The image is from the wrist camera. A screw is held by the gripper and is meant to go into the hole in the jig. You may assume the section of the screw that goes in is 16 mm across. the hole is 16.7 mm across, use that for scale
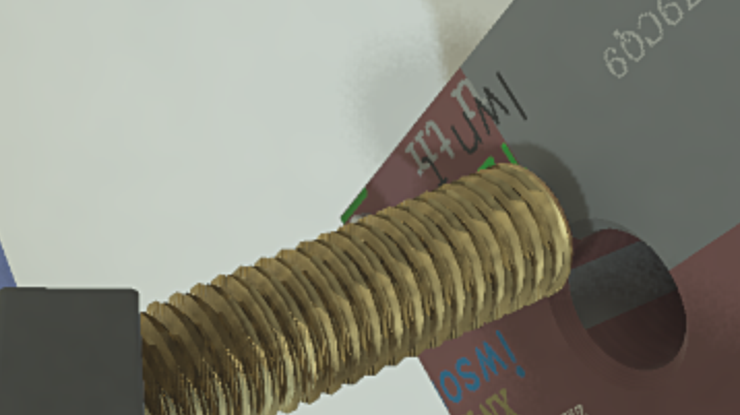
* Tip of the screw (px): x=524, y=228
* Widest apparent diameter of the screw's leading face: 132 px
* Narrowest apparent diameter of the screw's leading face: 81 px
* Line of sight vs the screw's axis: 54.8 deg
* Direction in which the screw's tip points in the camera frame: [0.89, -0.36, 0.27]
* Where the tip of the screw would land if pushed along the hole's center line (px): x=569, y=210
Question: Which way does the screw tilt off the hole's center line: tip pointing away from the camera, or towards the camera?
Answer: Towards
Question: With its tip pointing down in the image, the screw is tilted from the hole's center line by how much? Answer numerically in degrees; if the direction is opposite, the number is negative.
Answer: -1.0
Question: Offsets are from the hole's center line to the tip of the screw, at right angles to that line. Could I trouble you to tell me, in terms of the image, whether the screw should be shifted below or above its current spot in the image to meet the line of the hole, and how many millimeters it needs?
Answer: Below, 11.4 mm
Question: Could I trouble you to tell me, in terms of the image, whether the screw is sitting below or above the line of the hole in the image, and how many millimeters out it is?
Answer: Above, 11.4 mm
